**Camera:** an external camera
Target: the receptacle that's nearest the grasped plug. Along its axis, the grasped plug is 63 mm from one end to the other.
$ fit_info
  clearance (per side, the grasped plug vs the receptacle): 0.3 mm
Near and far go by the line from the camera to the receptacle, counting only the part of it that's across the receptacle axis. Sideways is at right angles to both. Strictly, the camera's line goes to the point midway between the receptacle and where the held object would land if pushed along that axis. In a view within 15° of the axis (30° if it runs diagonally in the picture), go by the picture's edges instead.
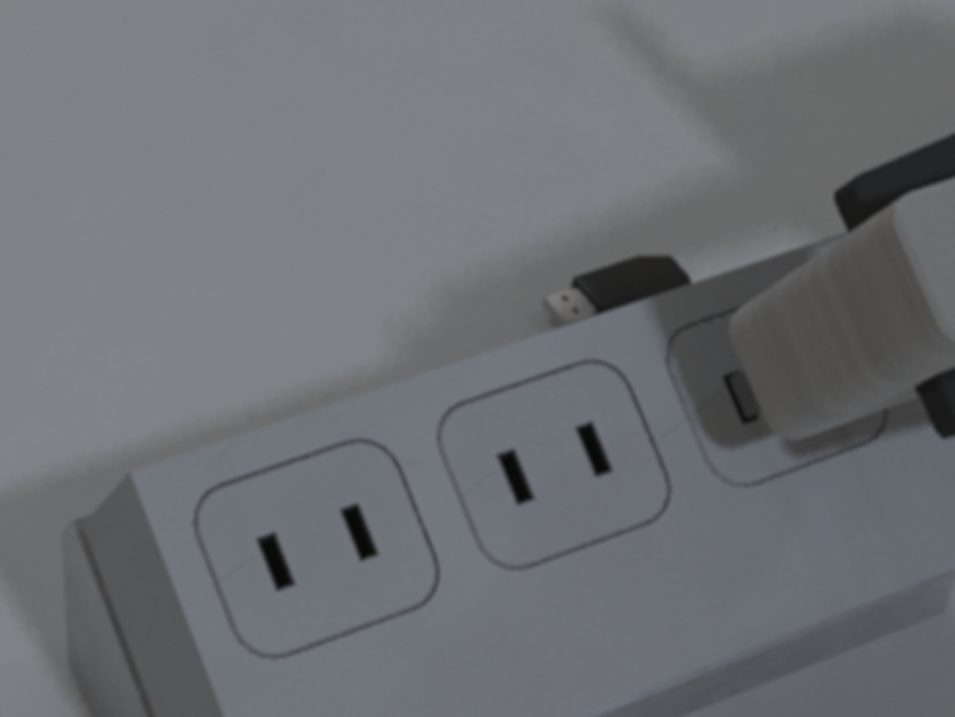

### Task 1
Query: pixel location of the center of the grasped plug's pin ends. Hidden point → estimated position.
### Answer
(777, 384)
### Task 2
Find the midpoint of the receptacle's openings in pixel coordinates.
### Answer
(777, 384)
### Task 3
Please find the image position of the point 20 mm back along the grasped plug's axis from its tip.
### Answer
(843, 344)
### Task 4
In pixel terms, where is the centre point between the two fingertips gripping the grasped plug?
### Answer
(893, 309)
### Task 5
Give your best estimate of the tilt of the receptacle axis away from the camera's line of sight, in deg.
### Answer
30.8
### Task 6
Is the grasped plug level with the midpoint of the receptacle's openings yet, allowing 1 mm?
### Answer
yes
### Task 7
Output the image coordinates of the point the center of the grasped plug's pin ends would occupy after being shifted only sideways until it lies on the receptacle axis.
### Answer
(778, 384)
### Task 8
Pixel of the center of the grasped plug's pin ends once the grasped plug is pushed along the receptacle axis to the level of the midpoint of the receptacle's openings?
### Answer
(777, 384)
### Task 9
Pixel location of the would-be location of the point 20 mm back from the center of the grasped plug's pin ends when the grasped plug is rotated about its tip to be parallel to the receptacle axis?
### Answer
(843, 345)
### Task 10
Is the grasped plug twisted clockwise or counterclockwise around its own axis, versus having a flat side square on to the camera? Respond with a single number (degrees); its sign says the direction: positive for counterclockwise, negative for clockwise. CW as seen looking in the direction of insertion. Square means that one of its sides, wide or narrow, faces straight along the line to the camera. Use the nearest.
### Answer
-10.2
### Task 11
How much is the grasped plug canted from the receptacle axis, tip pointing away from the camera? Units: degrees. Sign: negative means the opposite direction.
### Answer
0.0
